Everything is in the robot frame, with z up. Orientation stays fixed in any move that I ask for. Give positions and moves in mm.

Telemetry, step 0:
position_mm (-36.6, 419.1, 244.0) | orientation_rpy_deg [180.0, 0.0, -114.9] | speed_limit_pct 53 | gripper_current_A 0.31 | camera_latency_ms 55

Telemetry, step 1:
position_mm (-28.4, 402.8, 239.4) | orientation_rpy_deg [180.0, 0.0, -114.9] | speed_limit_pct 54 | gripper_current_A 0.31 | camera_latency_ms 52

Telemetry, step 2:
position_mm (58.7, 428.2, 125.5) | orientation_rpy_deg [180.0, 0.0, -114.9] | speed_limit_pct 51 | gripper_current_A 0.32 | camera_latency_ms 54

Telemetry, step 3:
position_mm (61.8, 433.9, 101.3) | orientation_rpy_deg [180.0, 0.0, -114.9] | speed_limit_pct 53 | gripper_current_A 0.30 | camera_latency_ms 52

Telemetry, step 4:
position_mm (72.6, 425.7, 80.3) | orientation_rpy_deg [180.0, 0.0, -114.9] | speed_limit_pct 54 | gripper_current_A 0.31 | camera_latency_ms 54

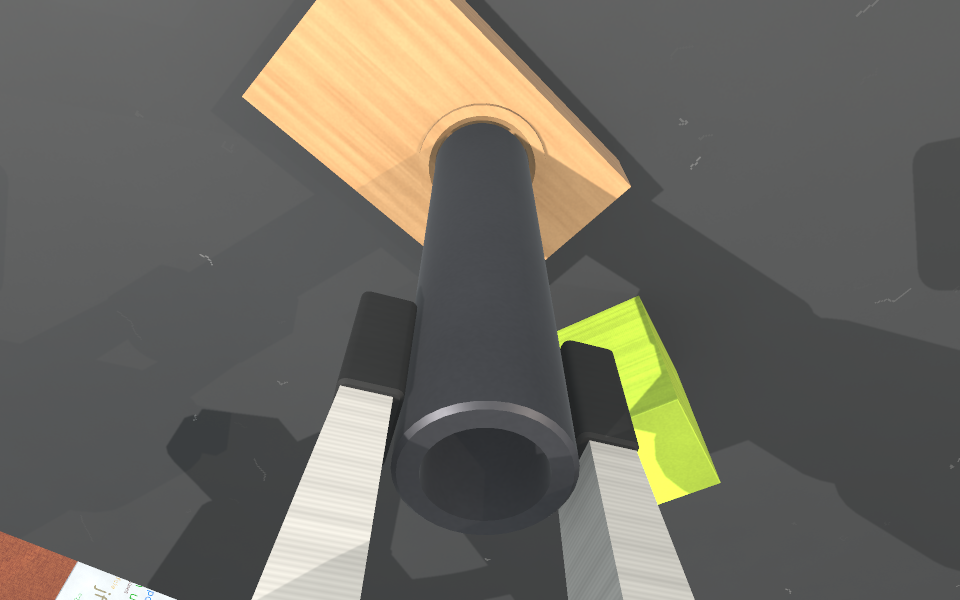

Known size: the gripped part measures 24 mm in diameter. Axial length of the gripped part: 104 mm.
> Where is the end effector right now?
(72.6, 425.7, 80.3)
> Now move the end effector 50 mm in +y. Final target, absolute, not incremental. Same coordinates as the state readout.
(72.6, 475.7, 80.3)
